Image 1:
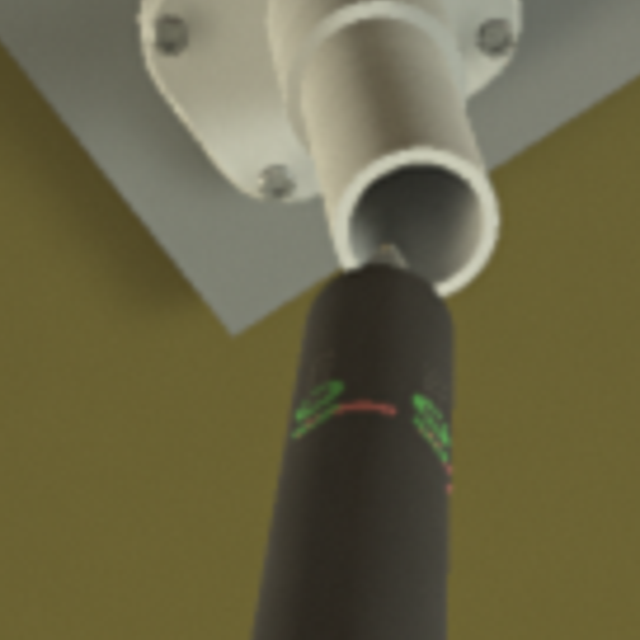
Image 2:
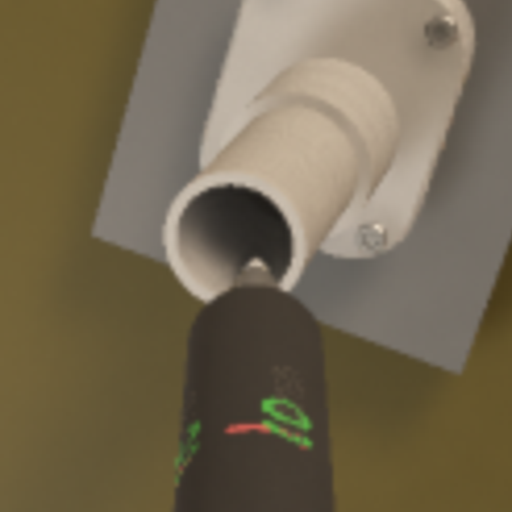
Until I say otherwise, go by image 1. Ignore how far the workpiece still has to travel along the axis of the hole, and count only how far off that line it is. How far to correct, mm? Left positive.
-3.8 mm

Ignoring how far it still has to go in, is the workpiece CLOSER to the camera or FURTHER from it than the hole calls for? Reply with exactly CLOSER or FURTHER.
CLOSER

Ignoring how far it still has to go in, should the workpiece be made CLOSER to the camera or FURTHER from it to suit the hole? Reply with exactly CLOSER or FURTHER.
FURTHER

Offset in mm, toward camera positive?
4.1 mm

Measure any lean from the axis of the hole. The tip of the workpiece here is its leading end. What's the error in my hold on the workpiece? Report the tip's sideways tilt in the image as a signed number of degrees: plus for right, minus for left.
7°

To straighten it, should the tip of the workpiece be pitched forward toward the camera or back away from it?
The tip should be pitched forward toward the camera.
